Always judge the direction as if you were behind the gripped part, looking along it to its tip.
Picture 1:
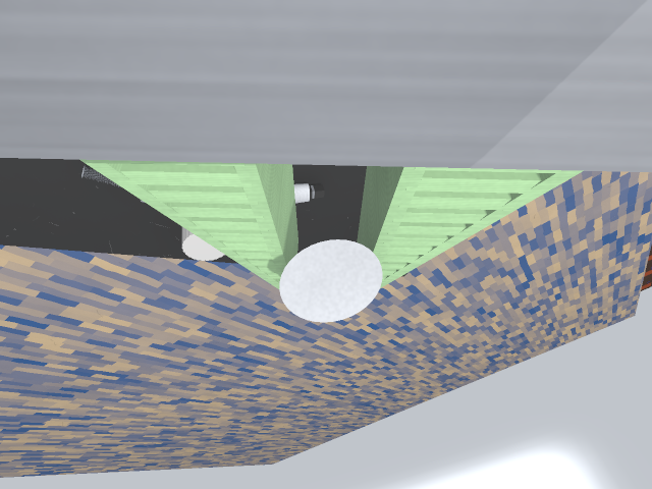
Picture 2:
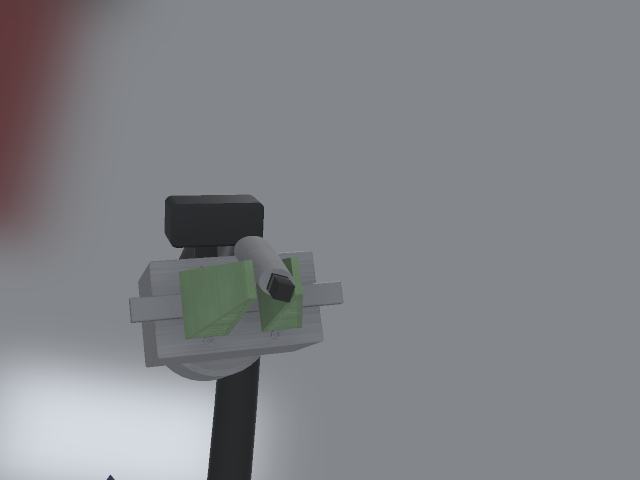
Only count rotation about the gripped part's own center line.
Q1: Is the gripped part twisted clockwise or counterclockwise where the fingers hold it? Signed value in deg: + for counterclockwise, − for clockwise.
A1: 17
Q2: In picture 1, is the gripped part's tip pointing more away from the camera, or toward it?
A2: away
